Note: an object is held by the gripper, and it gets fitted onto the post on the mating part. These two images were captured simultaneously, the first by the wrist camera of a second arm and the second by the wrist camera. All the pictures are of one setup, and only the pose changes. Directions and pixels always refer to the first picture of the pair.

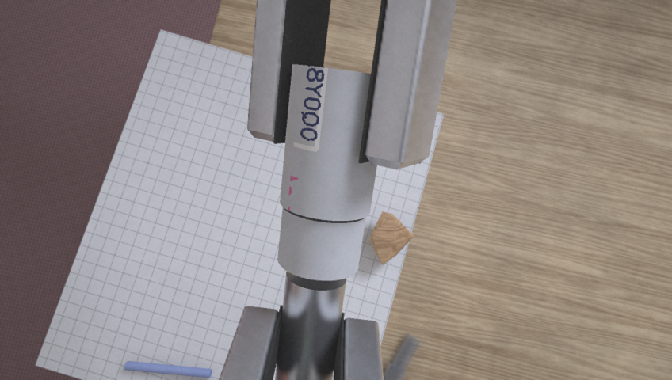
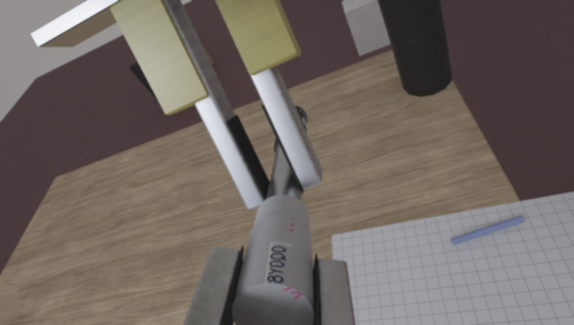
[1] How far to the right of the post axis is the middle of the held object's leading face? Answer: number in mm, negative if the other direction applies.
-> 0.0
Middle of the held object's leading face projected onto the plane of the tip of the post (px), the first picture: x=316, y=275
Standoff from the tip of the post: 3.5 mm

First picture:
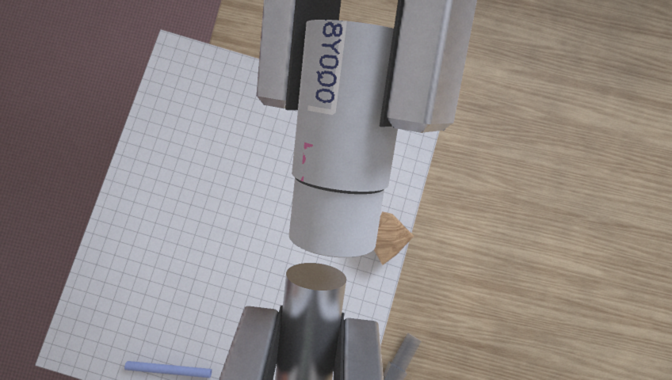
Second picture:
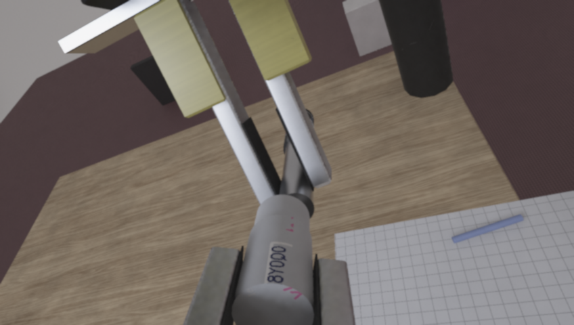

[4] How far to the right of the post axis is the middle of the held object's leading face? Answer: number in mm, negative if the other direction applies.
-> +2.6
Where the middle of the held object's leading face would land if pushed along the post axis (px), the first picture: x=325, y=287
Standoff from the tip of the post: 11.9 mm

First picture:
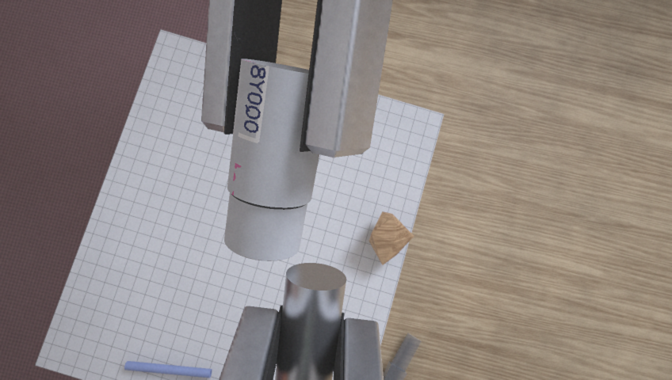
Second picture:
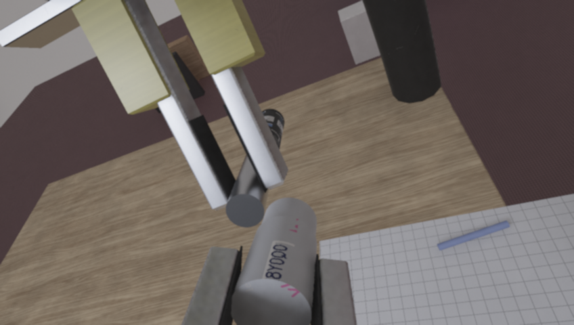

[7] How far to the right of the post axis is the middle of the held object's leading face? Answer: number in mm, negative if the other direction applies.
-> -14.7
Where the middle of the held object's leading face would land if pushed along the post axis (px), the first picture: x=261, y=253
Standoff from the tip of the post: 3.0 mm

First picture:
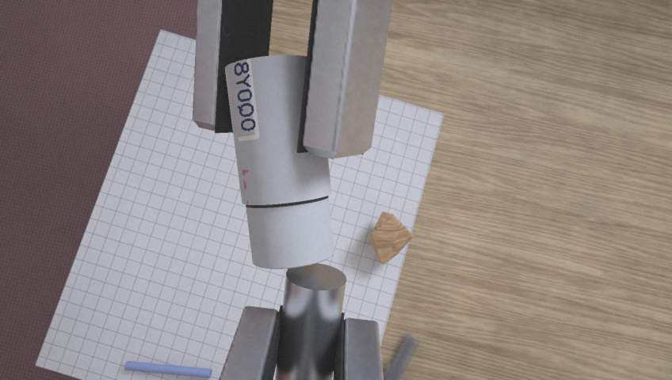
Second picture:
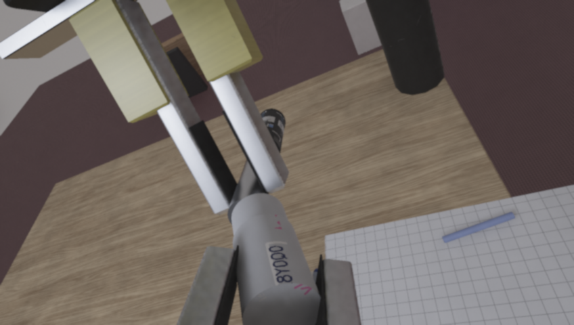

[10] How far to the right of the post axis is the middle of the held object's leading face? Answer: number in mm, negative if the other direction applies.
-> -6.1
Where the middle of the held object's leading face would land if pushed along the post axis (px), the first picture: x=292, y=273
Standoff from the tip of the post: 4.4 mm

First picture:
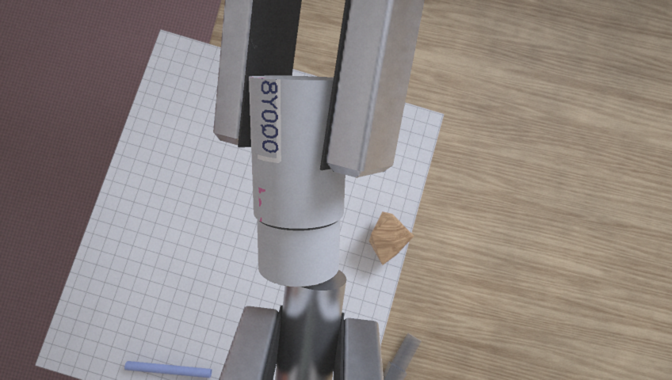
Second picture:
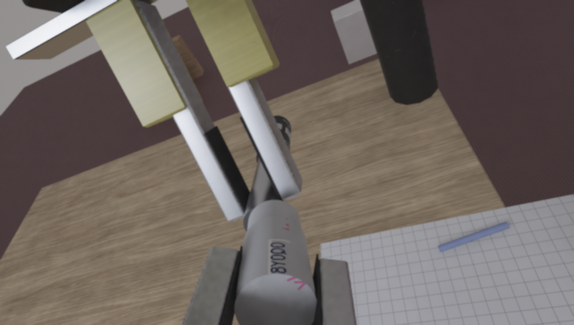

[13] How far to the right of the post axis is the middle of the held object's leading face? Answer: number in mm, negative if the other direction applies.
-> -4.6
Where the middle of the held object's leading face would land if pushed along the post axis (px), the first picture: x=298, y=271
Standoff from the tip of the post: 1.2 mm
